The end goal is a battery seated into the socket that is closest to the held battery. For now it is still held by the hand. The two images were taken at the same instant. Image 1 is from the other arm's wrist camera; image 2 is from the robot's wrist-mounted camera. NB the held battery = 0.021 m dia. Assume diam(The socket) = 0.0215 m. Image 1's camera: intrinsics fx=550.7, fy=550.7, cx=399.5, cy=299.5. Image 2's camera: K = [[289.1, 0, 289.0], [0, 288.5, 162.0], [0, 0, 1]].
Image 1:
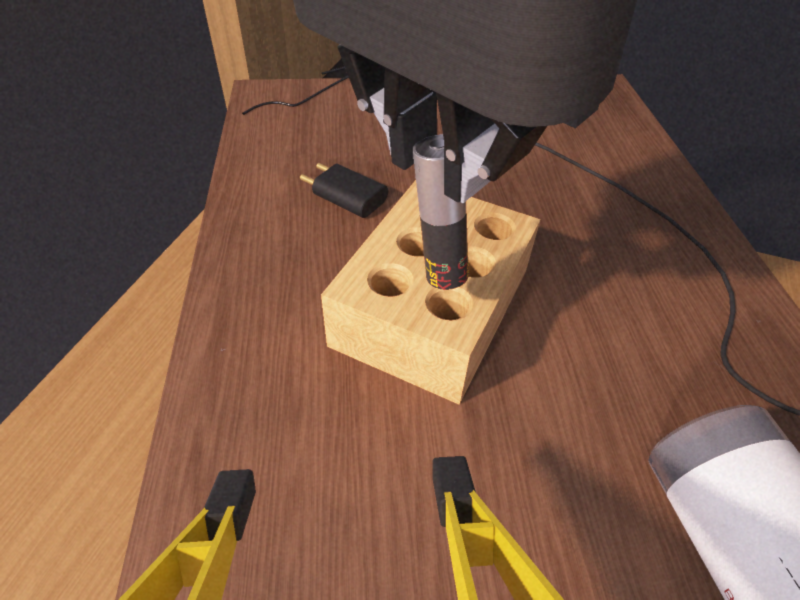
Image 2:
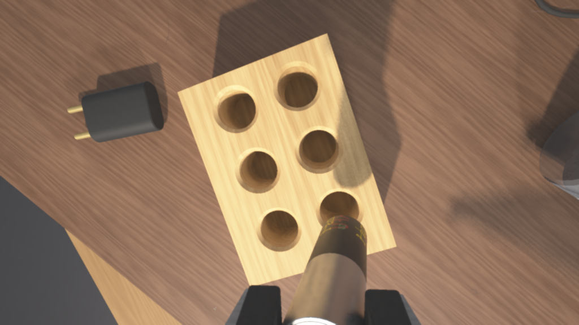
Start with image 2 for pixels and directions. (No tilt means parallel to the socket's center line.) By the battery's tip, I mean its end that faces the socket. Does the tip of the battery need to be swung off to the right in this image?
No.
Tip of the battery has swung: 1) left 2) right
2
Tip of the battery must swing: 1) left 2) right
1
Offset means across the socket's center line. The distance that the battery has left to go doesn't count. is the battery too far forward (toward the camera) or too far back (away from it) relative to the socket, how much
too far back, 4.9 mm
